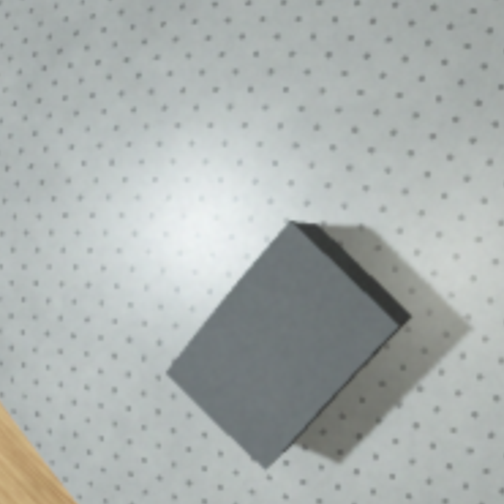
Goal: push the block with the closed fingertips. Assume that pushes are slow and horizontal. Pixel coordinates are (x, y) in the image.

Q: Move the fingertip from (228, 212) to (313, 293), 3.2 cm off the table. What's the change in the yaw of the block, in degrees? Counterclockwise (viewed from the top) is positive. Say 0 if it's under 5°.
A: -36
